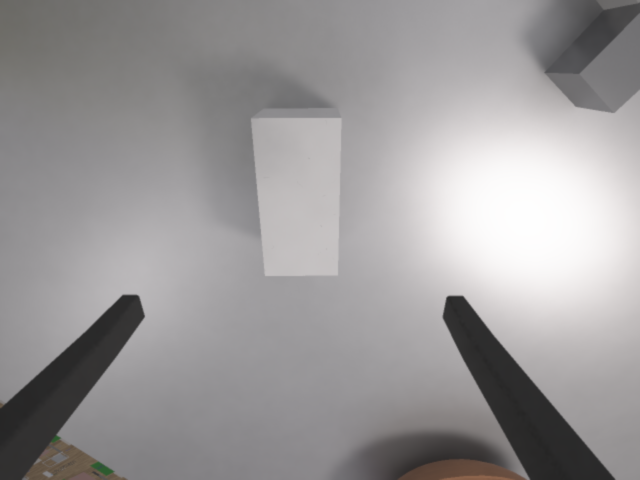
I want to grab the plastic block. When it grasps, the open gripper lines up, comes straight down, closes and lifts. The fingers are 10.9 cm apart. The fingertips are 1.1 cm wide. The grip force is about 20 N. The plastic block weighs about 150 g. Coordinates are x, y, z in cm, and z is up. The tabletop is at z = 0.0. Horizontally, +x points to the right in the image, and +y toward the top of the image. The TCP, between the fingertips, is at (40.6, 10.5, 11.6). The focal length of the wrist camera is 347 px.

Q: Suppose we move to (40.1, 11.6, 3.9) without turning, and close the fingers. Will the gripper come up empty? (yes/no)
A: no

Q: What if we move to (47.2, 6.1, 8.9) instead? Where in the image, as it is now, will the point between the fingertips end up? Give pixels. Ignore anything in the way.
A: (436, 346)

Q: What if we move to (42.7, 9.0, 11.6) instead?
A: (349, 339)
